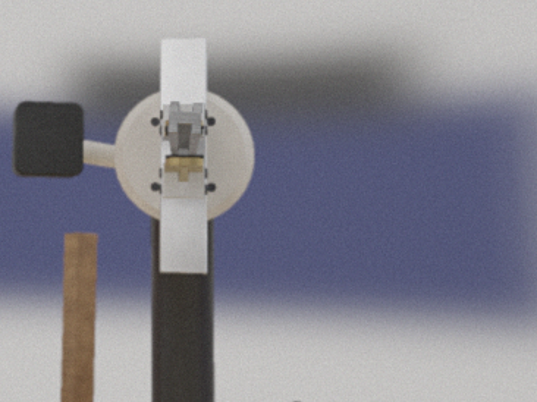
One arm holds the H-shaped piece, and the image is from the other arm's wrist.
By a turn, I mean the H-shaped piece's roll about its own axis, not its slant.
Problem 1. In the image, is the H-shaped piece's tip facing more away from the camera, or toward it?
Toward

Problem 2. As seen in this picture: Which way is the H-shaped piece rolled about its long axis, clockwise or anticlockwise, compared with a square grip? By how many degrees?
4 degrees clockwise
